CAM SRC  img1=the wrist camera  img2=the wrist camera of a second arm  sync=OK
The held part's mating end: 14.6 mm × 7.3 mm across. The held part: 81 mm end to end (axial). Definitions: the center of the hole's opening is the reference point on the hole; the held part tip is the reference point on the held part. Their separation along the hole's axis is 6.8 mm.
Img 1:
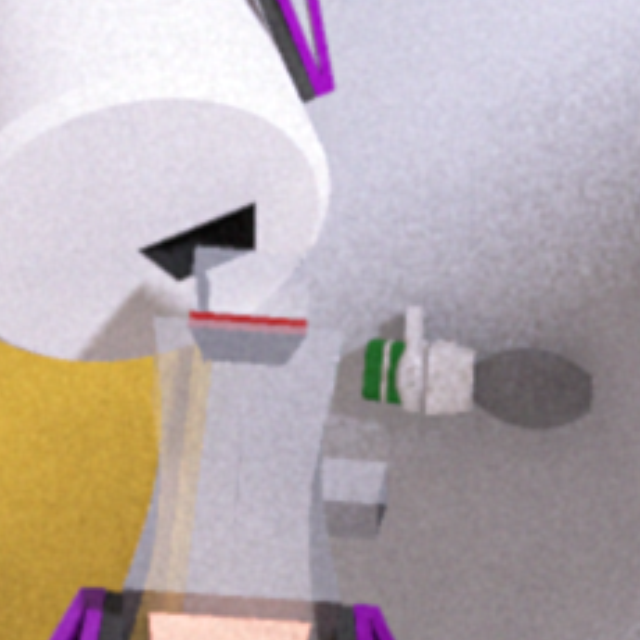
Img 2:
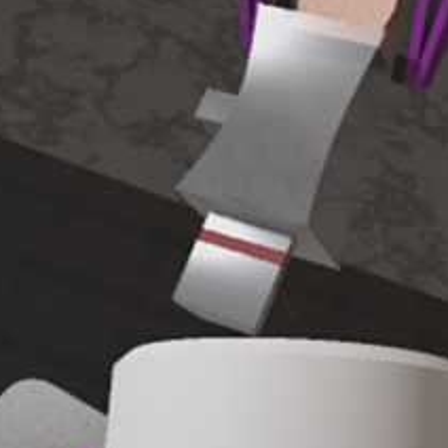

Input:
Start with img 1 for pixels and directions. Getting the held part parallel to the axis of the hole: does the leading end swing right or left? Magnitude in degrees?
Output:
19° left

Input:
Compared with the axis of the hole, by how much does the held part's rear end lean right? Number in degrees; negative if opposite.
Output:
-19

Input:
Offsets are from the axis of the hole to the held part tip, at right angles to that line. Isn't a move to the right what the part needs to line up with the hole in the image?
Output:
No

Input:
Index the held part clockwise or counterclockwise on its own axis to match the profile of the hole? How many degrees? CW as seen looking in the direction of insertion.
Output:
20° counterclockwise

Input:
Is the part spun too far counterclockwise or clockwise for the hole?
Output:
Clockwise

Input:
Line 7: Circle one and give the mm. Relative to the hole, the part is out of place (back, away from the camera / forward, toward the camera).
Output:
Forward, toward the camera, 1 mm

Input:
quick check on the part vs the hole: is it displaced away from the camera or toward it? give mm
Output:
toward the camera, 1 mm

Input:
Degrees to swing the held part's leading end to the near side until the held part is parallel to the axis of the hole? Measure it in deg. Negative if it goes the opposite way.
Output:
-1

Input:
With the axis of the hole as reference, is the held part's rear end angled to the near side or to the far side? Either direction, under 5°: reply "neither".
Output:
neither
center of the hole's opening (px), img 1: [206, 246]
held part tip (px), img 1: [251, 267]
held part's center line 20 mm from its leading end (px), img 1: [242, 399]
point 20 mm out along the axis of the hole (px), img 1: [245, 360]
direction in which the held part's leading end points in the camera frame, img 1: [0.03, -0.78, 0.63]
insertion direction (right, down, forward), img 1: [-0.29, -0.70, 0.66]
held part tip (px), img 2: [221, 320]
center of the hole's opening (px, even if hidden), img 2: [248, 367]
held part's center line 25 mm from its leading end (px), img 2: [282, 176]
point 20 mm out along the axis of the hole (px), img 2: [256, 240]
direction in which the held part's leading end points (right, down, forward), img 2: [-0.36, 0.89, -0.29]
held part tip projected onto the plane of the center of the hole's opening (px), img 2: [217, 365]
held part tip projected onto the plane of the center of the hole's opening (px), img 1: [237, 230]
